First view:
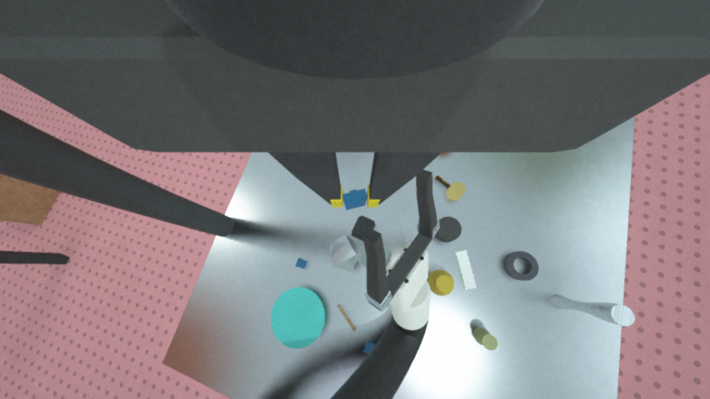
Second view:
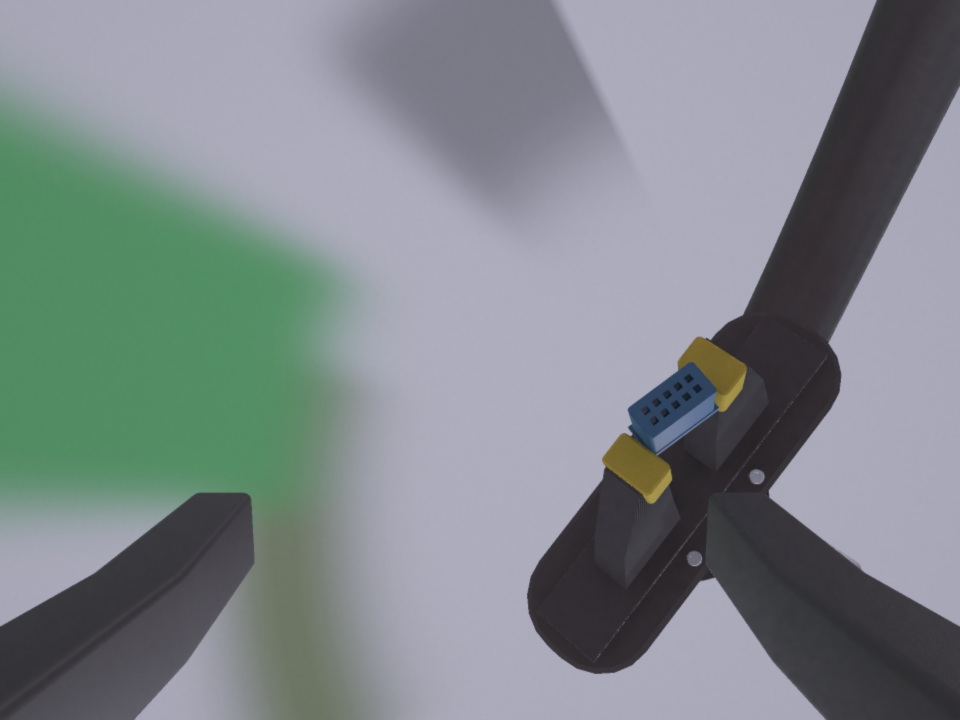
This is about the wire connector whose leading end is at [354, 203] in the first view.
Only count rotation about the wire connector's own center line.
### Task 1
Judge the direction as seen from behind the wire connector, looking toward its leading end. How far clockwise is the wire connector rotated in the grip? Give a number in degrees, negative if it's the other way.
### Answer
-15
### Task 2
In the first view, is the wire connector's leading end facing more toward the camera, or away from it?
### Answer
Away
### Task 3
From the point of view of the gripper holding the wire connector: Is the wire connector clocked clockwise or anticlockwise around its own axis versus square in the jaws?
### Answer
Anticlockwise
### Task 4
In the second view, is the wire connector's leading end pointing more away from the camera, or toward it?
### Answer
Toward
